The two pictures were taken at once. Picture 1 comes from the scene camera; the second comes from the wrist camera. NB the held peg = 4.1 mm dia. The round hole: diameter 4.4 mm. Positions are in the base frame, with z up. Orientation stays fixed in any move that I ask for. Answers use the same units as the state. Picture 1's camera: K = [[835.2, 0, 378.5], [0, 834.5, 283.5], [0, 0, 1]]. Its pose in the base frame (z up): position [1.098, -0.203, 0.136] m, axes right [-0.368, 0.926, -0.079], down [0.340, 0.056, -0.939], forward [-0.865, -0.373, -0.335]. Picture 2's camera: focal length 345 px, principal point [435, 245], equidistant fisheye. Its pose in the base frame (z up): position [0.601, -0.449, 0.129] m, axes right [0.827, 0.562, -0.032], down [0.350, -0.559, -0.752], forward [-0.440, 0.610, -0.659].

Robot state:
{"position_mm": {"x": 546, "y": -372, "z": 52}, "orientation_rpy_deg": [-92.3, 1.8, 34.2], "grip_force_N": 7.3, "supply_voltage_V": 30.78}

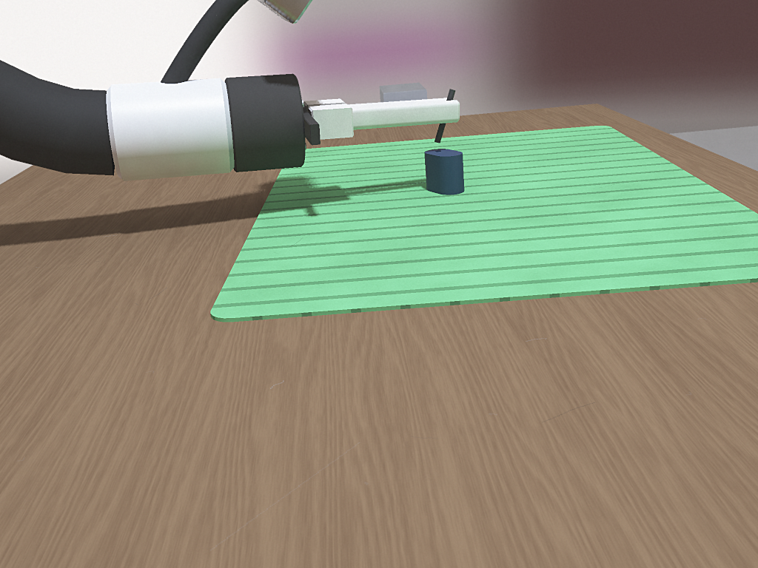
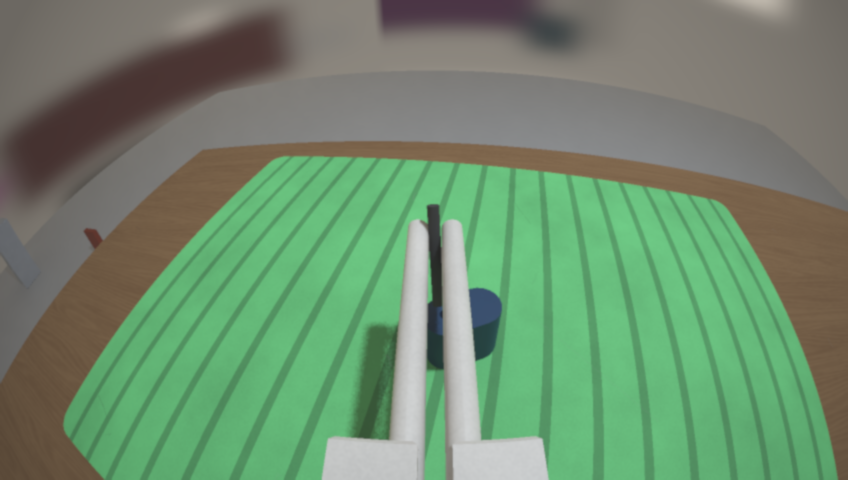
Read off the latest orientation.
[-92.3, 1.8, 34.2]
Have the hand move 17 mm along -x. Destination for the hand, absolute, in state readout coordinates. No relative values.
{"x": 529, "y": -372, "z": 52}
